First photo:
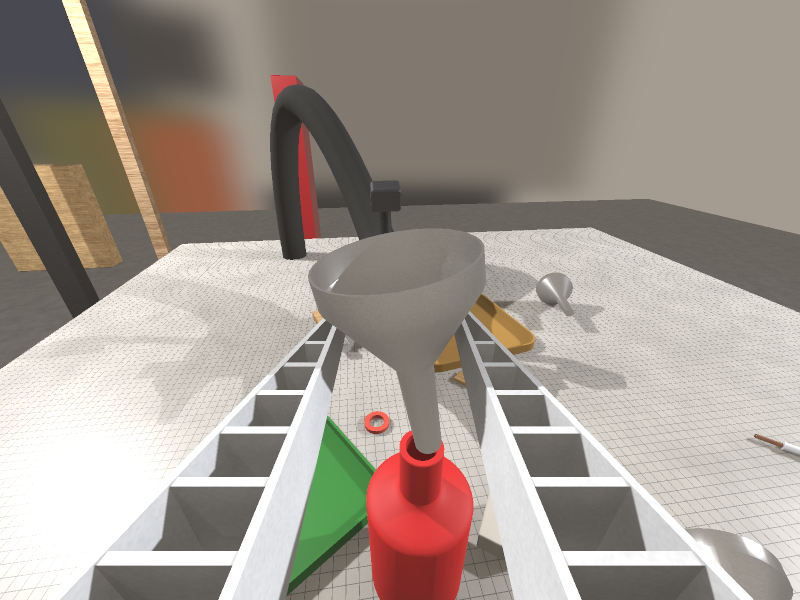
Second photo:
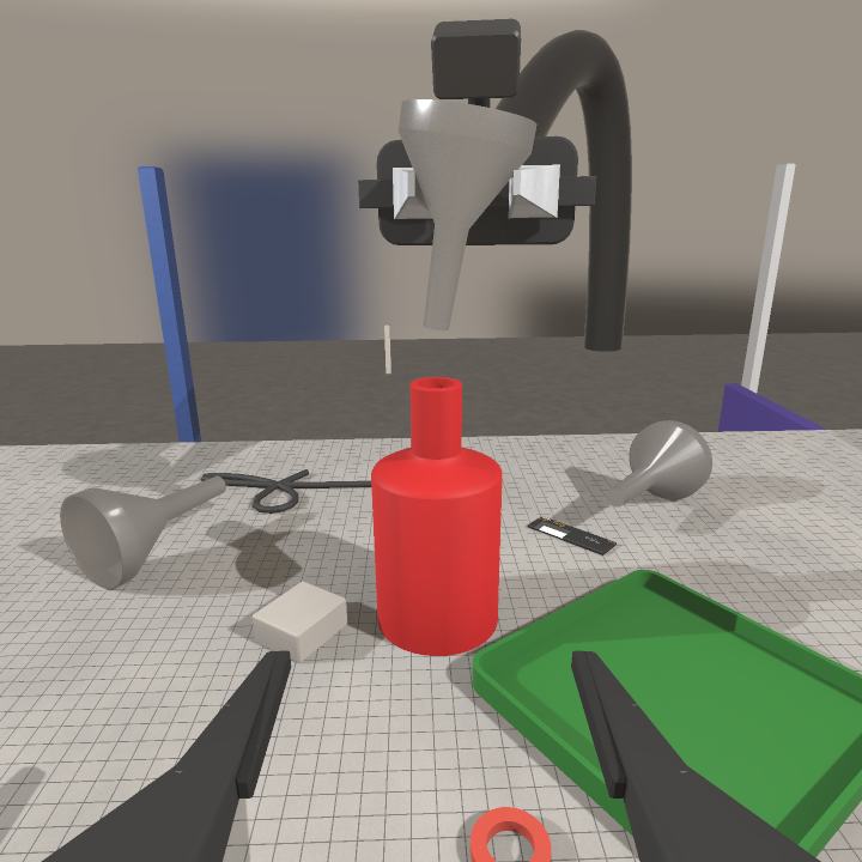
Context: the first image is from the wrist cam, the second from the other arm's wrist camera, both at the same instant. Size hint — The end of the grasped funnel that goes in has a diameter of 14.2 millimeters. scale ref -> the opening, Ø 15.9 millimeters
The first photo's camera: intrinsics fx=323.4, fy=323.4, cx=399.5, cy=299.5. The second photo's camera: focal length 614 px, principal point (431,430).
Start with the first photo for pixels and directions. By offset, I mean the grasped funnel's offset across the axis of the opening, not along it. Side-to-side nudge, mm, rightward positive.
-2.9 mm
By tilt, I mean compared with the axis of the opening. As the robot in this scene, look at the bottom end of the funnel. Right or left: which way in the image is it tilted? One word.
right
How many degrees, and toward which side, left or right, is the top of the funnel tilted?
9 degrees, left
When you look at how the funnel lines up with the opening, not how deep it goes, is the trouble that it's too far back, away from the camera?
No
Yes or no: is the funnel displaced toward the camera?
Yes
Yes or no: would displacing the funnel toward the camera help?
No
